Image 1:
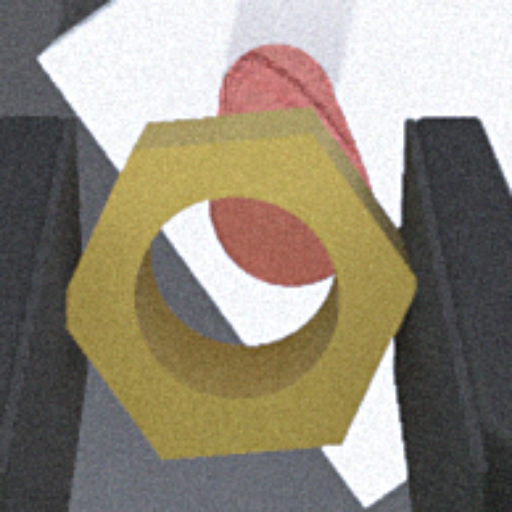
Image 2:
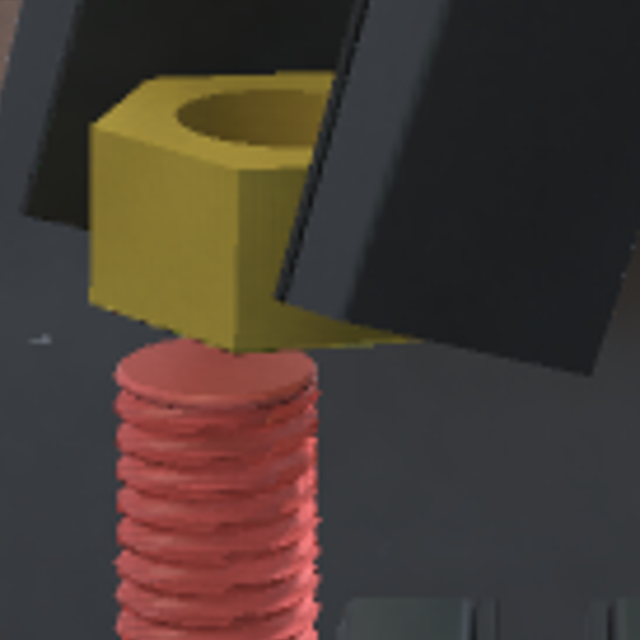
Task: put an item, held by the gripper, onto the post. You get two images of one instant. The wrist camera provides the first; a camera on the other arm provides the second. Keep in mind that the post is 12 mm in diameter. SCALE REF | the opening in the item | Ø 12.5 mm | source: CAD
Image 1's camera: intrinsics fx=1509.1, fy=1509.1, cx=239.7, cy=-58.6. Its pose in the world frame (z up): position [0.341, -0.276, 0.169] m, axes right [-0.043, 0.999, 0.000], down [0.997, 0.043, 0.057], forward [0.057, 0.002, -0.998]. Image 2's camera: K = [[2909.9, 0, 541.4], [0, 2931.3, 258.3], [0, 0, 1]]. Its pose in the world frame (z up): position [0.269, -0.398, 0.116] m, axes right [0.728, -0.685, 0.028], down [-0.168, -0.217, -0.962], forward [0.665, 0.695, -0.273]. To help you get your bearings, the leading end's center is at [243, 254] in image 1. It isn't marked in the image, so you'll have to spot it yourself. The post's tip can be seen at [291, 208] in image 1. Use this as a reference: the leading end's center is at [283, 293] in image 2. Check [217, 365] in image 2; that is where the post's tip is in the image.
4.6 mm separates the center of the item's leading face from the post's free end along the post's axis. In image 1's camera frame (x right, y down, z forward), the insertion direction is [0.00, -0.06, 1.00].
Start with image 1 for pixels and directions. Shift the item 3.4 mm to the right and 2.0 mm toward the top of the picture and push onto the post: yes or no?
No. Tilt the item's tail end 2° to the right, pivoting on its leading end. Then make that move, and guide it straight on.
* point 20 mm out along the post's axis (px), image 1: [303, 290]
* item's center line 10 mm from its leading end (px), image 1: [237, 297]
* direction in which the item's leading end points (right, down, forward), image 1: [0.04, -0.06, 1.00]
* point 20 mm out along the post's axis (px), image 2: [216, 19]
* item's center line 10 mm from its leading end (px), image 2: [288, 121]
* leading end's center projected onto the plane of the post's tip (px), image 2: [283, 372]
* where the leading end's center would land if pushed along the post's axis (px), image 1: [243, 236]
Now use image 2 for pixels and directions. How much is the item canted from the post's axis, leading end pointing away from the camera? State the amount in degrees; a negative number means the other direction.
2
